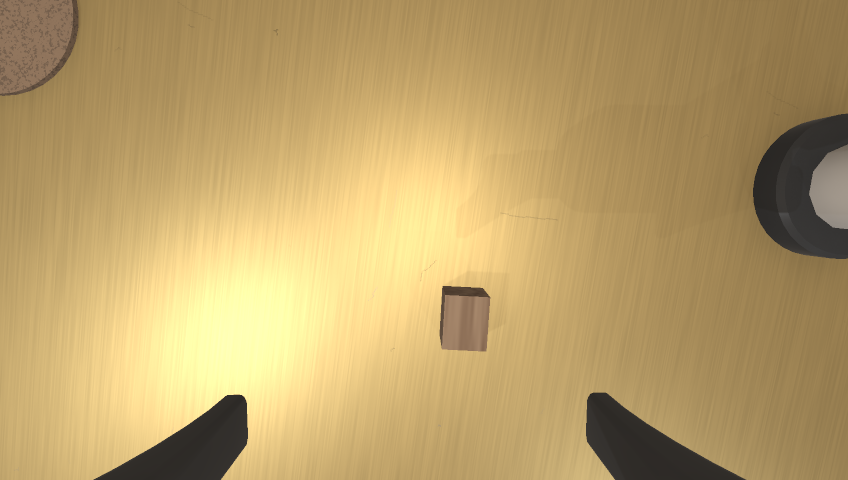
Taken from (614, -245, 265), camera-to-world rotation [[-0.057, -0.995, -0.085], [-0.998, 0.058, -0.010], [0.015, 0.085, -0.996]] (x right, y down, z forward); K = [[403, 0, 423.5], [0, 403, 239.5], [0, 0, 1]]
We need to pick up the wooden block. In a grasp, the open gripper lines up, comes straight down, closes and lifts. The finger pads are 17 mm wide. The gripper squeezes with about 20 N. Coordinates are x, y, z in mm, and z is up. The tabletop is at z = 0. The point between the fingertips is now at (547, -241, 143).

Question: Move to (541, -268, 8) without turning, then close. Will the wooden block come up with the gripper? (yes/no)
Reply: yes
